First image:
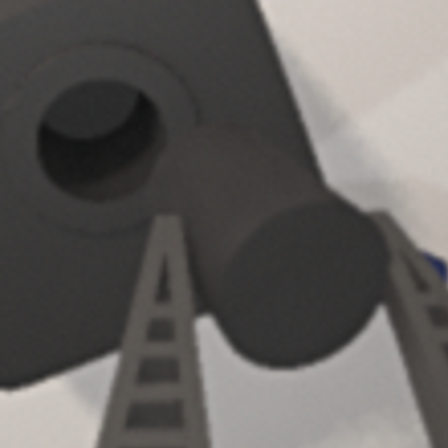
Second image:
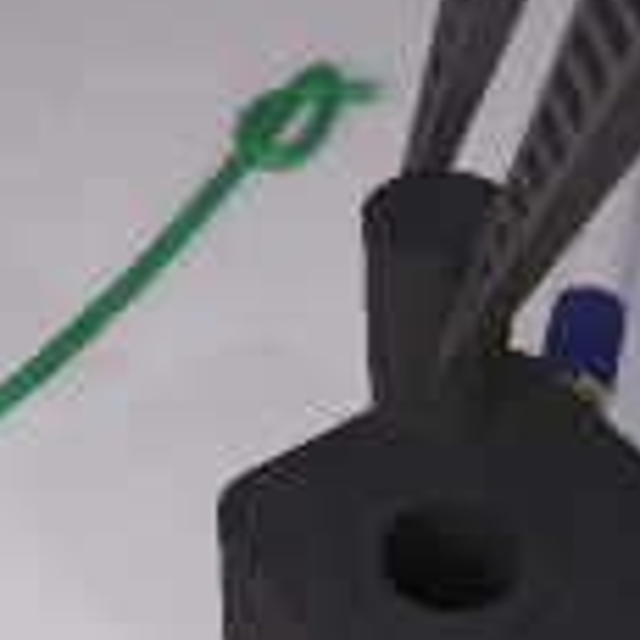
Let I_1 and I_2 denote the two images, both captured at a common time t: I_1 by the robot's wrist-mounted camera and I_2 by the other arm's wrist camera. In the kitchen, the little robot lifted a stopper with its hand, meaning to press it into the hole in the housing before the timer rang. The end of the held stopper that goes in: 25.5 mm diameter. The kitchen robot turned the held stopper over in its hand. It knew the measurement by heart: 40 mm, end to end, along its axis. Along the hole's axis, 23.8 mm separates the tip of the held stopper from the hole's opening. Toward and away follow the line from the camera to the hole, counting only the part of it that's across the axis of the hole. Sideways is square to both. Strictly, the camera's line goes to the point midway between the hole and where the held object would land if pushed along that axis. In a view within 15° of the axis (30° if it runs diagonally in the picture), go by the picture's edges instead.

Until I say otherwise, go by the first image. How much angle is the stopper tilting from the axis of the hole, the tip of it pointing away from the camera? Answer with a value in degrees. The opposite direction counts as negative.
-3
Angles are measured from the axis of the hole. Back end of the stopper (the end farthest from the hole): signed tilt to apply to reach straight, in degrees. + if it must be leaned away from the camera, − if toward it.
-3°
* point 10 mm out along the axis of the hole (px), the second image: (453, 521)
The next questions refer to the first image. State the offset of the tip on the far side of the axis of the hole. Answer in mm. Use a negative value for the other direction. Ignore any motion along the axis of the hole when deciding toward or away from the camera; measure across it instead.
7.2
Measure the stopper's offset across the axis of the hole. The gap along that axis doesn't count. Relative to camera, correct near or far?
Near
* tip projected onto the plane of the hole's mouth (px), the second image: (429, 485)
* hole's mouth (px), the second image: (450, 556)
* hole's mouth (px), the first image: (101, 142)
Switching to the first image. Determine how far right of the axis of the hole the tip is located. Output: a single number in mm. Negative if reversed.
15.6
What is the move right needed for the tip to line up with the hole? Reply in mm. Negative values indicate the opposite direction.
-15.6
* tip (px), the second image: (436, 399)
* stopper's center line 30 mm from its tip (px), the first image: (279, 259)
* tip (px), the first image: (212, 185)
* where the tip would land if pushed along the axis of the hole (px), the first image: (187, 141)
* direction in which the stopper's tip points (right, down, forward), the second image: [-0.02, 0.82, 0.58]
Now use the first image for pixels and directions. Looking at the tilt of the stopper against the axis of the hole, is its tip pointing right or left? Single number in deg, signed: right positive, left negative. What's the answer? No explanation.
-7
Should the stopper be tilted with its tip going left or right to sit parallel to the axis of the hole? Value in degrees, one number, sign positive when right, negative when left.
7
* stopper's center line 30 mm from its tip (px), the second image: (441, 261)
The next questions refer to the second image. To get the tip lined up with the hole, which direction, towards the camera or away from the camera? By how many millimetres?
towards, 16.5 mm
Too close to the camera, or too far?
Too far.
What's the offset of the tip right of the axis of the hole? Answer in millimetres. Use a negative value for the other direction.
-5.0
